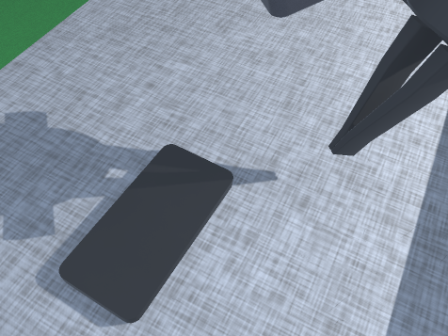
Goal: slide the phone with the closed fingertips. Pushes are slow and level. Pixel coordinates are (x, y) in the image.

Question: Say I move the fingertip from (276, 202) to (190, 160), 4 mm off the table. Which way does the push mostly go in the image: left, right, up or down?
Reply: left

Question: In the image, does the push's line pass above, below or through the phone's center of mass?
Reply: Above it

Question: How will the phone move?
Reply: It slides, and turns counterclockwise by about 30° (seen from above).
